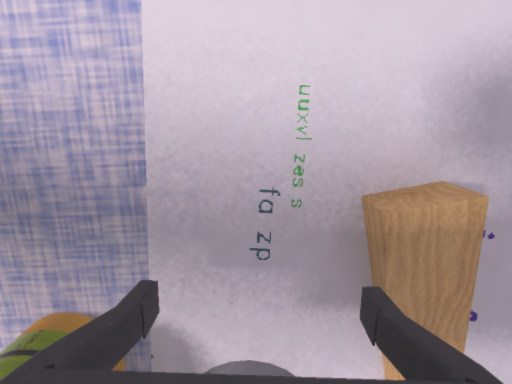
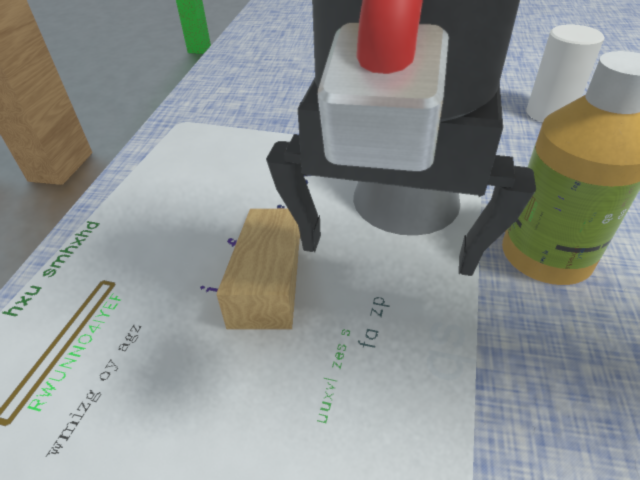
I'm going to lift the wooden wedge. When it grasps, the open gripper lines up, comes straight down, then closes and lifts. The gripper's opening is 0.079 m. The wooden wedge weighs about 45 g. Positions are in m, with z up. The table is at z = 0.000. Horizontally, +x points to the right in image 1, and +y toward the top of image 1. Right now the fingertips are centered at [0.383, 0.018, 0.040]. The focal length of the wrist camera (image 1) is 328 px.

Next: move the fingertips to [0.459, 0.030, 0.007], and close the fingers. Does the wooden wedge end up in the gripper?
Yes.
